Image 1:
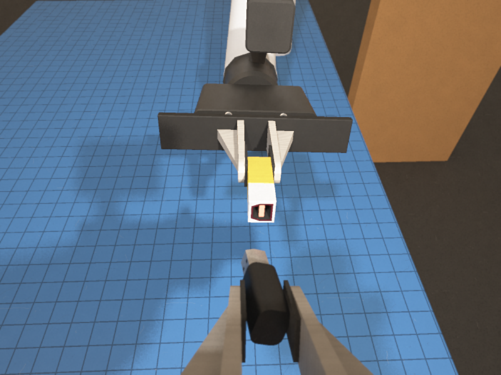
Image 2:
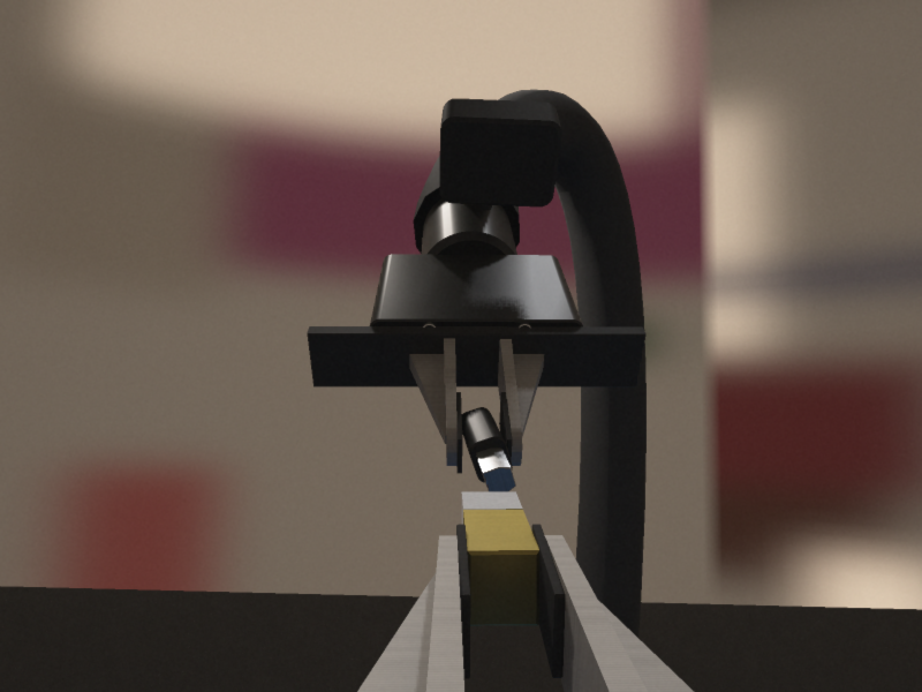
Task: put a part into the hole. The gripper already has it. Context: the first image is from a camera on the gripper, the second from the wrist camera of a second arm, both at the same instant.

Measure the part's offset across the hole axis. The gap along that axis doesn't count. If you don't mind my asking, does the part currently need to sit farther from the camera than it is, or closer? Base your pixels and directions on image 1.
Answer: farther
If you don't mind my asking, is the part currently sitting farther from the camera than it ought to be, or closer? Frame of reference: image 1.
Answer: closer
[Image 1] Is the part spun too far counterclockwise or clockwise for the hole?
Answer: Clockwise
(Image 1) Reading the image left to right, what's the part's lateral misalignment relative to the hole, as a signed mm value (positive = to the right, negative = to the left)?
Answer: -5 mm
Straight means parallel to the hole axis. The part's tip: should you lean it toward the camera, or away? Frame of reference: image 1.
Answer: toward
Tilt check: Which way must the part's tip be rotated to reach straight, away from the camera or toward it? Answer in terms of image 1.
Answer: The tip must be rotated 13.1° toward the camera.
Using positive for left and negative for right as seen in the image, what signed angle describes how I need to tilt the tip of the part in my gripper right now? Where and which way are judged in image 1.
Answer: -8.1°
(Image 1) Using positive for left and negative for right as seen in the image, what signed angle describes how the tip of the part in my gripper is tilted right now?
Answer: 8.1°
